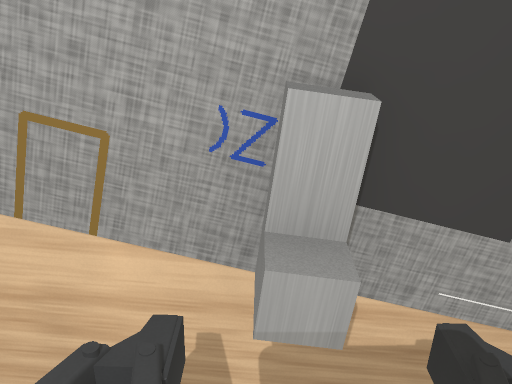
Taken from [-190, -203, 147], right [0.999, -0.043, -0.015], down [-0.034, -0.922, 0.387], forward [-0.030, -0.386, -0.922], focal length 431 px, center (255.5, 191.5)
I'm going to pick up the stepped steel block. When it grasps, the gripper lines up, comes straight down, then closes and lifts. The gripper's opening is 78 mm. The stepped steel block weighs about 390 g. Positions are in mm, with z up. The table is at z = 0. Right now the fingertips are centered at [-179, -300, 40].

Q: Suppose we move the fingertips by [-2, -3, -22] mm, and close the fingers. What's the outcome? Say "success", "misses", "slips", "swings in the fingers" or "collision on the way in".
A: success

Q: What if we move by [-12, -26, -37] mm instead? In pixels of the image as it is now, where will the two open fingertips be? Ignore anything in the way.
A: [178, 326] and [363, 332]
